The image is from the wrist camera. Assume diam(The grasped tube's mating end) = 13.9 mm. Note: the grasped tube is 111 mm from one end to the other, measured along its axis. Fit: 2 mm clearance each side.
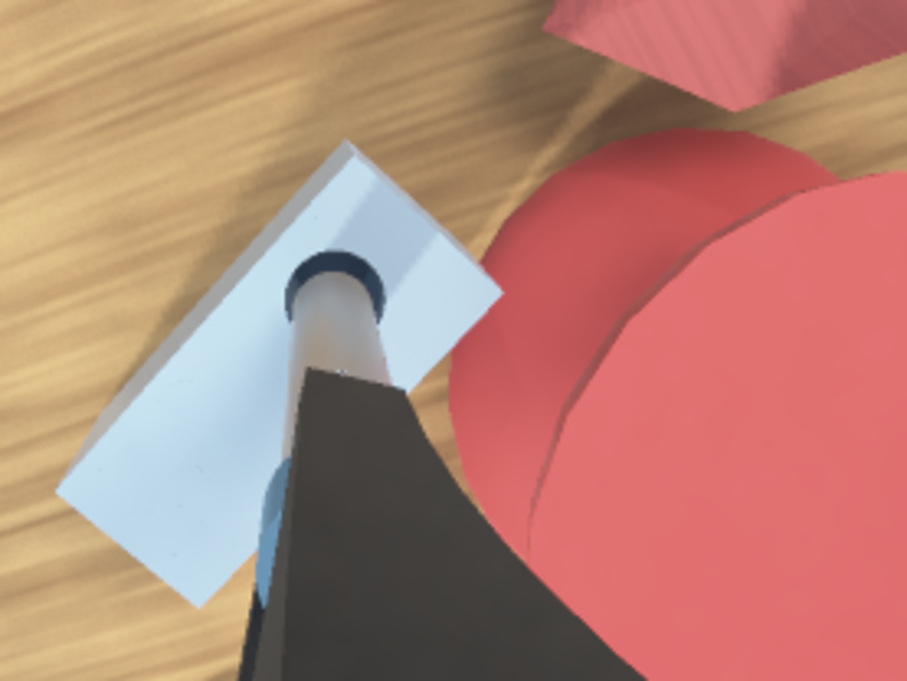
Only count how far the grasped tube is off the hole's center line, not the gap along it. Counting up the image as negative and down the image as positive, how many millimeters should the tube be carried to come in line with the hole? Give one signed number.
-2 mm
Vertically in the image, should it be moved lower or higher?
Higher
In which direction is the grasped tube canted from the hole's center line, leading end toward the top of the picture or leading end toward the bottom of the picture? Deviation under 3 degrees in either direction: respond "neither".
neither
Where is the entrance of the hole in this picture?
(335,300)
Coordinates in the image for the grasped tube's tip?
(332,309)
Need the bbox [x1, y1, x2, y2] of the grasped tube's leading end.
[297, 274, 368, 343]
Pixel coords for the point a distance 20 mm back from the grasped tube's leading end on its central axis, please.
(334,334)
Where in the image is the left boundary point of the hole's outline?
(284,299)
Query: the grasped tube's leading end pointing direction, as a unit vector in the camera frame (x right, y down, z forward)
[0.04, -0.29, 0.96]
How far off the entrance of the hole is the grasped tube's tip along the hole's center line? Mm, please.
Can't tell exactly when looking along the axis: probably 0 to 13 mm. A look from the side would help.
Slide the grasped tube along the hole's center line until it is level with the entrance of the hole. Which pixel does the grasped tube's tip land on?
(332,309)
